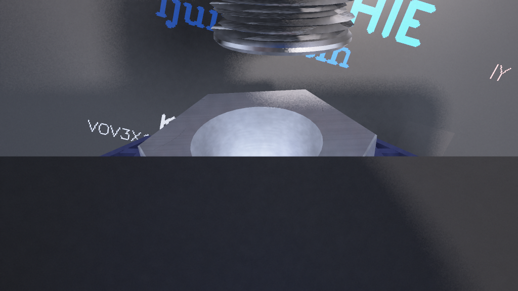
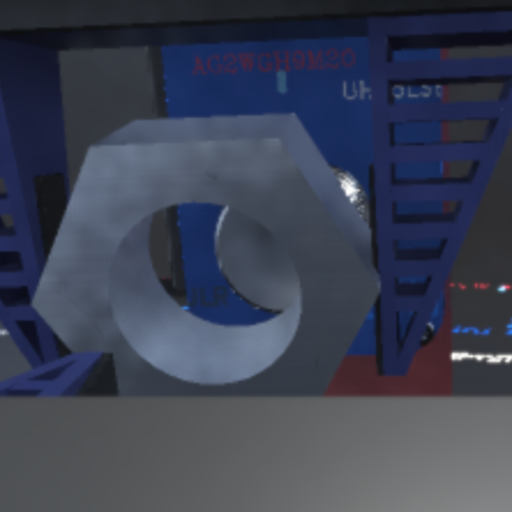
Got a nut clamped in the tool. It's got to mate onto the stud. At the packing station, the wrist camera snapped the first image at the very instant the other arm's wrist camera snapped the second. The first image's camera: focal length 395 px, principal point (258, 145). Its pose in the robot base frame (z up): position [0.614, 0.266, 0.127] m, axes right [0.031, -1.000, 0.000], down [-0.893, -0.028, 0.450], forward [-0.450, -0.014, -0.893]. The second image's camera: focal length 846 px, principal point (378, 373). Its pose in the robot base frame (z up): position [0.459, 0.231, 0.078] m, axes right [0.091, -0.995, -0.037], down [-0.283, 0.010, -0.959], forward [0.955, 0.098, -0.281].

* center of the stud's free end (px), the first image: (282, 40)
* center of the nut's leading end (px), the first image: (256, 139)
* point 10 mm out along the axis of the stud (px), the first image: (280, 96)
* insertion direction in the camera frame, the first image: [0.00, -0.89, -0.45]
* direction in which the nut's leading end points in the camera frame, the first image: [-0.05, -0.81, -0.58]
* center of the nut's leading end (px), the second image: (231, 250)
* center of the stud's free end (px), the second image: (281, 247)
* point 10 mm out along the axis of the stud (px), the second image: (270, 256)
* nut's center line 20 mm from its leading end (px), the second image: (205, 296)
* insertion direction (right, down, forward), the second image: [0.06, -0.28, 0.96]
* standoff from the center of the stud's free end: 17.7 mm
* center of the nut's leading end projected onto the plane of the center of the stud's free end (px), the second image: (254, 235)
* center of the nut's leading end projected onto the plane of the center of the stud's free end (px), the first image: (256, 42)
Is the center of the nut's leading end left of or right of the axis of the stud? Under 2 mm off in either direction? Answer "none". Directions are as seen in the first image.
left
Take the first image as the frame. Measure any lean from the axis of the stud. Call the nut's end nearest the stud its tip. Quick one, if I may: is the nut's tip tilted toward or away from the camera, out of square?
Toward
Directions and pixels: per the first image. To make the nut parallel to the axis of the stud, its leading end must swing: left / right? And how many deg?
right, 3 degrees
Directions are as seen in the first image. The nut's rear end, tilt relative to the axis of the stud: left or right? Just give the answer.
right
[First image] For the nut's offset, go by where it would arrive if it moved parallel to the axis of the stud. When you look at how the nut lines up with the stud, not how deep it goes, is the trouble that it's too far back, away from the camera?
No
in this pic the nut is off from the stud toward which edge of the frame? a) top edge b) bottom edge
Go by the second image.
a
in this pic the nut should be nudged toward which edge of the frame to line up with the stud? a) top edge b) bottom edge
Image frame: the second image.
b
